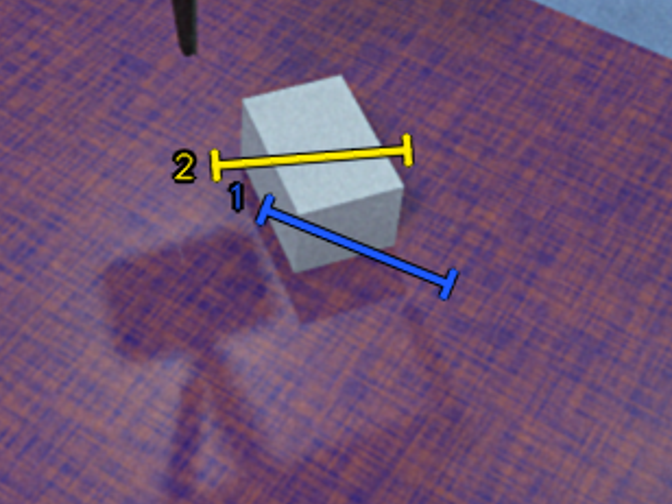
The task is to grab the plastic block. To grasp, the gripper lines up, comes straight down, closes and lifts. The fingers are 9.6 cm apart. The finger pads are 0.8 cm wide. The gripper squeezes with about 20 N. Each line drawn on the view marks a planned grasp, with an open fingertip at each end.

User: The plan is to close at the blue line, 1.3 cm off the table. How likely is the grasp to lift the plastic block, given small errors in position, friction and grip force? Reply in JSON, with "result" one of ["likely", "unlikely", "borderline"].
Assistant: {"result": "unlikely"}
